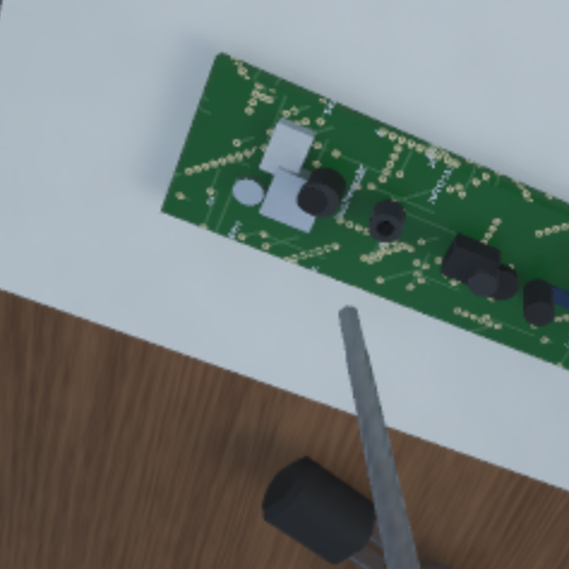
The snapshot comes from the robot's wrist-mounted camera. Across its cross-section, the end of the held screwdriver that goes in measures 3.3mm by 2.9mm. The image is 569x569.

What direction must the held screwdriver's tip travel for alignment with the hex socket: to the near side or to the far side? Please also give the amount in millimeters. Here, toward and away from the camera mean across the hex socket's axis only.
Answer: near side, 1.4 mm

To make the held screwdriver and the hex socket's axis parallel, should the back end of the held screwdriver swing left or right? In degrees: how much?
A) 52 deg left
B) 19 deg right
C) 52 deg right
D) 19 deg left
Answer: D

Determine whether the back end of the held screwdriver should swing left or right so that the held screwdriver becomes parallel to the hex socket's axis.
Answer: left

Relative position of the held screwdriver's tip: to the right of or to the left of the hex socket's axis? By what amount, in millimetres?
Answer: left, 2.1 mm

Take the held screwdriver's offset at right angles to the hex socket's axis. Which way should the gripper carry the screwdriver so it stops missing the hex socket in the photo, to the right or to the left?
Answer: It should carry it to the right.

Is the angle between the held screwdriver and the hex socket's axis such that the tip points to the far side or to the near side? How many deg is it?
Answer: far side, 7 deg

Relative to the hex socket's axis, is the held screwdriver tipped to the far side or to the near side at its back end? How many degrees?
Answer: near side, 7 deg

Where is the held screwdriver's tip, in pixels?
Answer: [347, 312]

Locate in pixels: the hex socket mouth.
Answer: [385, 228]

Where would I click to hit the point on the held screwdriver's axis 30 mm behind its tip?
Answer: [382, 470]

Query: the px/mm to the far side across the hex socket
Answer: 4.4

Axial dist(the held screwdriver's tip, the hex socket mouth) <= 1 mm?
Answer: no

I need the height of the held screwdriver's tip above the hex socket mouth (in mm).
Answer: 21.8 mm

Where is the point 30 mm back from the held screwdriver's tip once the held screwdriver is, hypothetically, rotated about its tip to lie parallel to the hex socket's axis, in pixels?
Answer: [293, 487]

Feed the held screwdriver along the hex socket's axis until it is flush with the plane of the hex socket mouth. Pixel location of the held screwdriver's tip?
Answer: [372, 231]
